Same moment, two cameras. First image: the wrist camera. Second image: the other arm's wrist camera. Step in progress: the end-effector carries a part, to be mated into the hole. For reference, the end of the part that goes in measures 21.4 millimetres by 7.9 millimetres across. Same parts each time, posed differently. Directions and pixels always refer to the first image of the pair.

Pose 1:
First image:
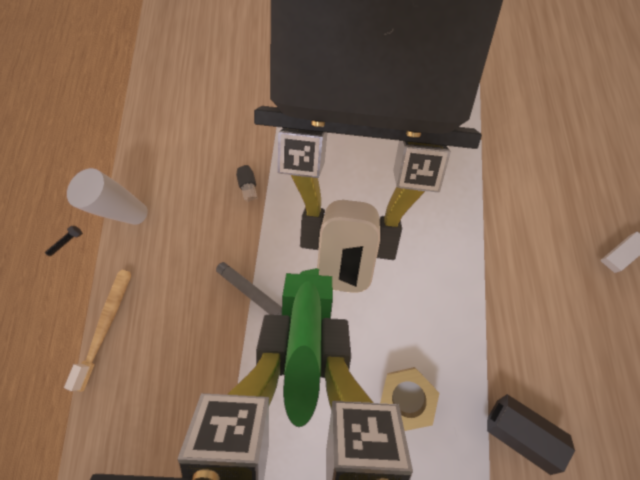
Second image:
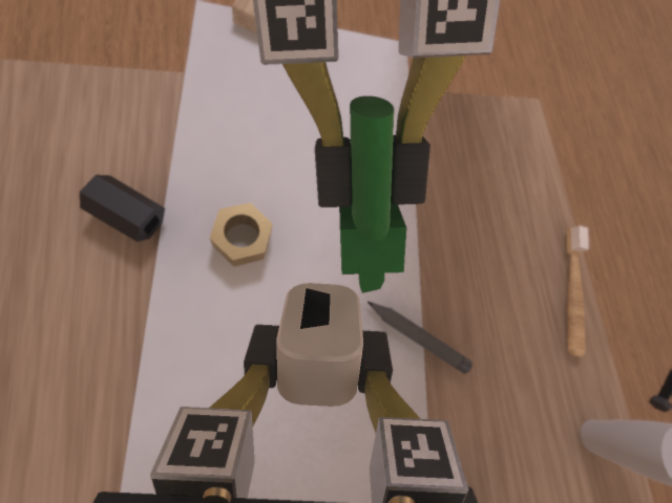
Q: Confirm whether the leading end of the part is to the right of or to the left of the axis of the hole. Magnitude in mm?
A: Left, 16.7 mm
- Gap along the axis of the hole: 9.1 mm

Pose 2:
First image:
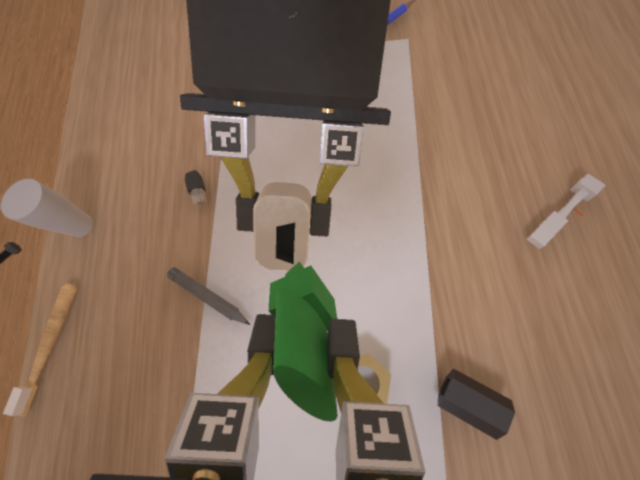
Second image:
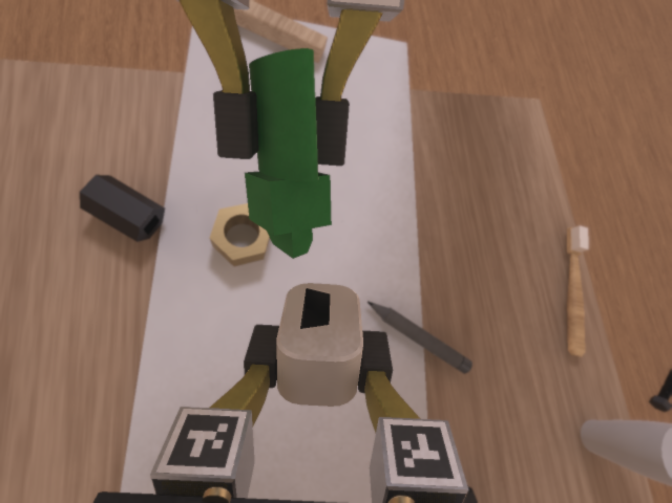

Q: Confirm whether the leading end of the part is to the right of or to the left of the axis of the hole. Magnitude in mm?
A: Right, 9.8 mm
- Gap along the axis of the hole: 18.2 mm
